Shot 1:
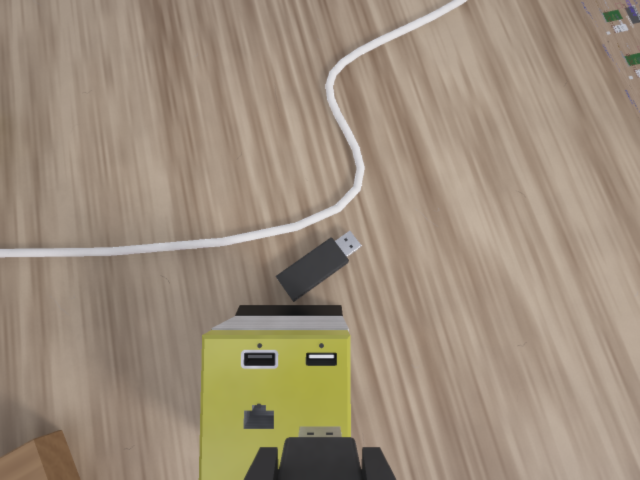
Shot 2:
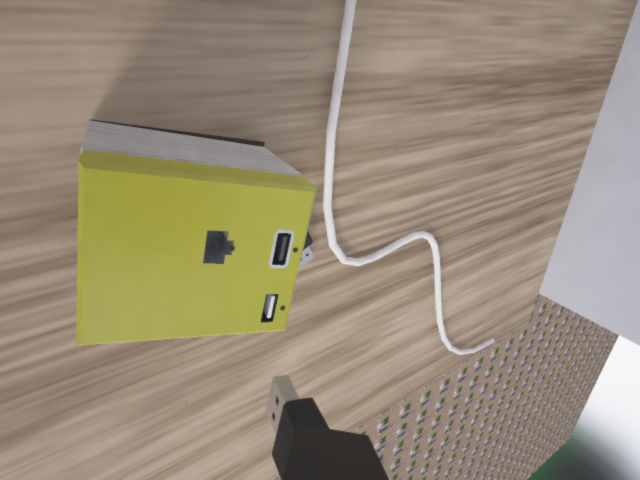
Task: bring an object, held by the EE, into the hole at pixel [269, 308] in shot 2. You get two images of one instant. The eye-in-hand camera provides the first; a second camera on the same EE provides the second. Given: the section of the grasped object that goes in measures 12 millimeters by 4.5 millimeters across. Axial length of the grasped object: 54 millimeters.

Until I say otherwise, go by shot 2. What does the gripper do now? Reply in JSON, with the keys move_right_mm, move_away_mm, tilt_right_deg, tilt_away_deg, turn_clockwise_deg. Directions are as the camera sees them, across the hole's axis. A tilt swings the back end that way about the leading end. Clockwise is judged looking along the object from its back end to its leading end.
{"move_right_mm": 10.1, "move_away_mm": 6.9, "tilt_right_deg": 0, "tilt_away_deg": 0, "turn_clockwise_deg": 0}
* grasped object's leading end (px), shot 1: (320,433)
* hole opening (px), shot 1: (321,359)
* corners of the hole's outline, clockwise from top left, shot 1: (305,352), (337,352), (337,365), (305,365)
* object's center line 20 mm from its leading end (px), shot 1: (320,467)
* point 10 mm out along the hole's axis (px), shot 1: (321,364)
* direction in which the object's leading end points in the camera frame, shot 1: [0.00, 0.08, 1.00]
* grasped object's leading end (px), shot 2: (276,392)
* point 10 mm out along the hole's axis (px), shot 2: (278,323)
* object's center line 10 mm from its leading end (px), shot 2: (288,419)
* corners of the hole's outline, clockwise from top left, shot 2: (266,294), (278,293), (272,321), (260,322)
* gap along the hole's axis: 4.31 cm
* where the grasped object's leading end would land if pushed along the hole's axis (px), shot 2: (238,308)
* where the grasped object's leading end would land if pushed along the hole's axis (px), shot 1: (320,390)
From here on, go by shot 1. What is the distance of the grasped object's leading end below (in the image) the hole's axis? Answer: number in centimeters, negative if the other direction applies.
1.23
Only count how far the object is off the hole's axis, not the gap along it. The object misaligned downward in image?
Yes
